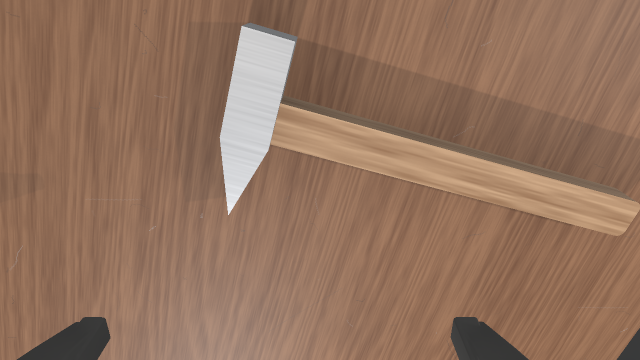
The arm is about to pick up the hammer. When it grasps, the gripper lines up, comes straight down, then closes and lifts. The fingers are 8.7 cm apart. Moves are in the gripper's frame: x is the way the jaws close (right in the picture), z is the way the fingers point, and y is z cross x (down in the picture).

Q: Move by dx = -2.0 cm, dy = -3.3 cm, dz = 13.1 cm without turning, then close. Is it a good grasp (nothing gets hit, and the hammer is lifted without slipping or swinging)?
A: Yes
